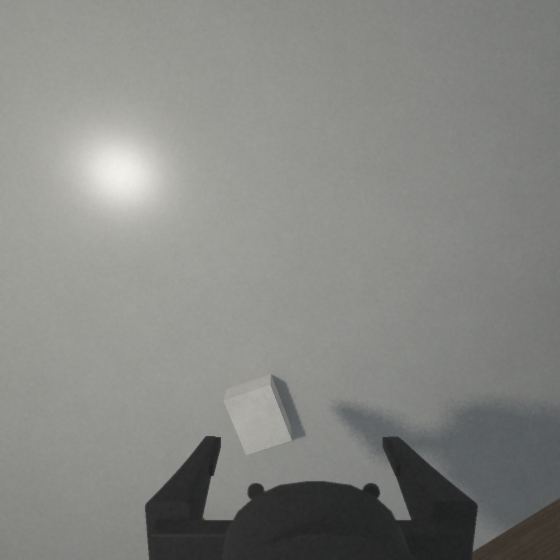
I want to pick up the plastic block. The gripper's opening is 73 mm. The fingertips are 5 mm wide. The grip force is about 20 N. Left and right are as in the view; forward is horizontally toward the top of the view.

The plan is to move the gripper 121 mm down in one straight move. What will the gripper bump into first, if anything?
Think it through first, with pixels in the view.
Path of the gripper's tip: (301, 441) to (292, 344)
Height above the table: 108 mm to -14 mm
After 108 mm, a finger hits the table at (342, 348).
Answer: The table

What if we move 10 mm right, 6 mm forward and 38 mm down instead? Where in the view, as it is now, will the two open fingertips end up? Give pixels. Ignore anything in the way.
(249, 388) and (381, 388)

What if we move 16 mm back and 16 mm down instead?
(227, 450) and (371, 451)

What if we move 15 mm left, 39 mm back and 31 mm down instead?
(205, 469) and (336, 470)

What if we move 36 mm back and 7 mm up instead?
(221, 523) and (382, 523)

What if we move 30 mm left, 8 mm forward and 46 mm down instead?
(181, 379) and (309, 379)

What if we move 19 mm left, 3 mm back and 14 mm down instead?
(188, 429) and (336, 429)

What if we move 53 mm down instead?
(235, 386) and (358, 386)

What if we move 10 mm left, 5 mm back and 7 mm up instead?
(195, 460) and (361, 460)
